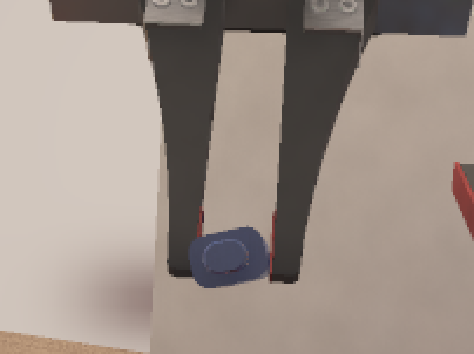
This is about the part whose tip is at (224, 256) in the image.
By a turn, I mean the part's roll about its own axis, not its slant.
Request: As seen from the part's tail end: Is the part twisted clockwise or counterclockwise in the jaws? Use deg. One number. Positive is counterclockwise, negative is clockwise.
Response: -15

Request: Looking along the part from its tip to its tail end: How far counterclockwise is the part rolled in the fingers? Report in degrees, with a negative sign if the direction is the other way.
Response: 15

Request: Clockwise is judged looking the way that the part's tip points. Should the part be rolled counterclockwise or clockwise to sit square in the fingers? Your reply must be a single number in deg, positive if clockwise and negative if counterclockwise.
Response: -15

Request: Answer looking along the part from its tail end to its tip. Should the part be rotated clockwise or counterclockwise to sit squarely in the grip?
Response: Counterclockwise
